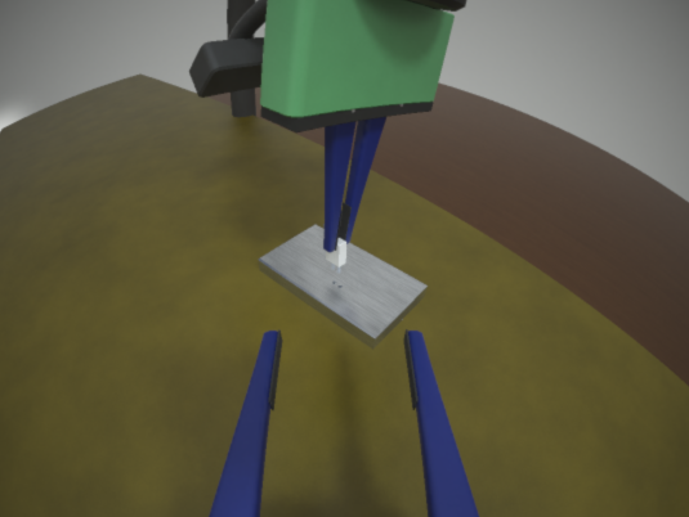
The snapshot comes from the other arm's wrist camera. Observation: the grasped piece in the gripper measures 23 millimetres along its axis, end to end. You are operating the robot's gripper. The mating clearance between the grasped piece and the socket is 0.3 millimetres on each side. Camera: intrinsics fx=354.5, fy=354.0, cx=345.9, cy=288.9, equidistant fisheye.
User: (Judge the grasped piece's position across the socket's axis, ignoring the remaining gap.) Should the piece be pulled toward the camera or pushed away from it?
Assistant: pulled

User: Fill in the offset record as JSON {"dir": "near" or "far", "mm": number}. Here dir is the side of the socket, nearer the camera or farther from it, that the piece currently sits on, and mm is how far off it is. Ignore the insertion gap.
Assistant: {"dir": "far", "mm": 4}
